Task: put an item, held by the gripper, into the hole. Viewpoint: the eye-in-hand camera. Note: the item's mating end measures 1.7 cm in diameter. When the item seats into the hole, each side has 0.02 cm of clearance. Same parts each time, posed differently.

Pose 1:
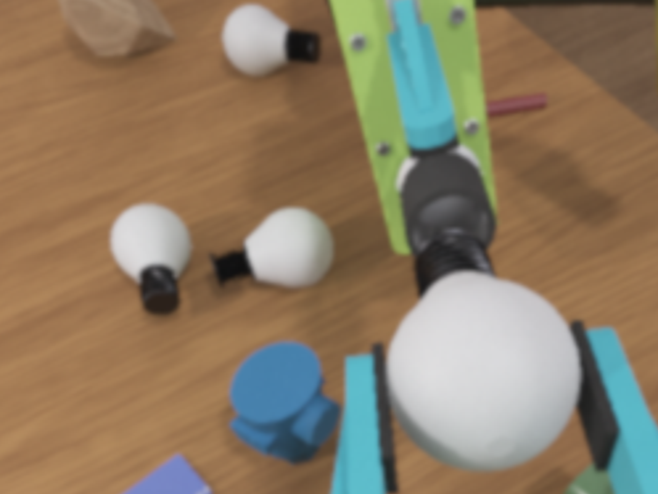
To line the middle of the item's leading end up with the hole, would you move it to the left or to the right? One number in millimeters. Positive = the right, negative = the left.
+2
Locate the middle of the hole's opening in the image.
(450, 231)

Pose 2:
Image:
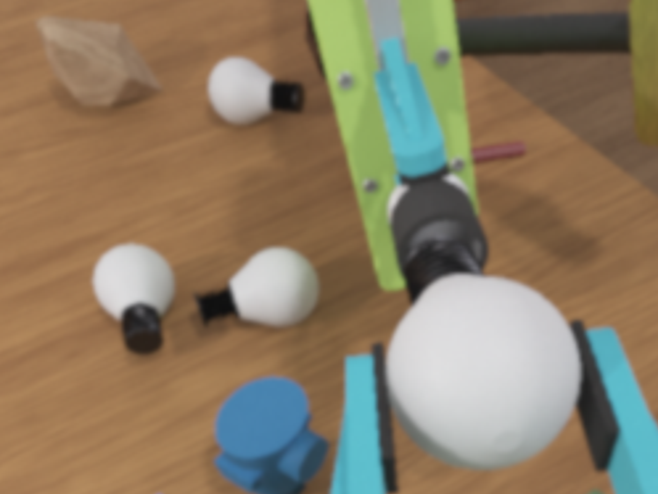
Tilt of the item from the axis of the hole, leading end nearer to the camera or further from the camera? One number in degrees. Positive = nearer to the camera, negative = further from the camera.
+2
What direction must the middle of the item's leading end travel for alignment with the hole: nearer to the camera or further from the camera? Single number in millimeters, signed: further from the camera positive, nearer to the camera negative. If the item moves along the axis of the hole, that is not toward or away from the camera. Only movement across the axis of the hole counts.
+1
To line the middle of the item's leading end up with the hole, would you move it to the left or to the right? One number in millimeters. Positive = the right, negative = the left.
+2
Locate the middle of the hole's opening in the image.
(442, 256)

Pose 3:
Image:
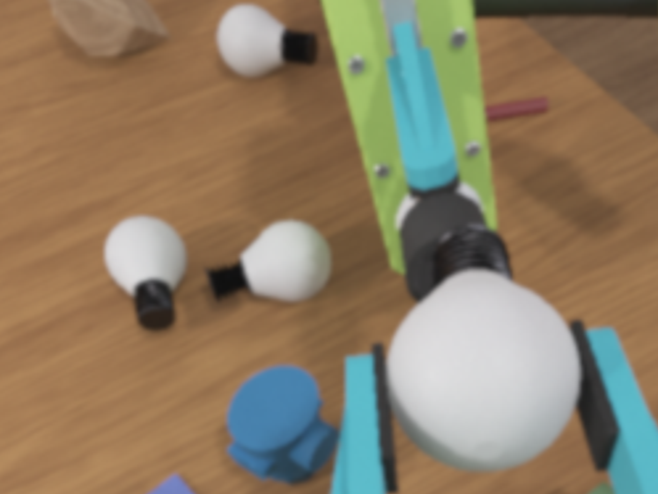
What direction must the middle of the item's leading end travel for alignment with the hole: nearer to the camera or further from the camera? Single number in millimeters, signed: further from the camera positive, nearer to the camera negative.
+5
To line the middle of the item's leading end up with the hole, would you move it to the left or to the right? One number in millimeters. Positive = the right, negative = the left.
-5
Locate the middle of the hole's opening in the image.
(451, 275)
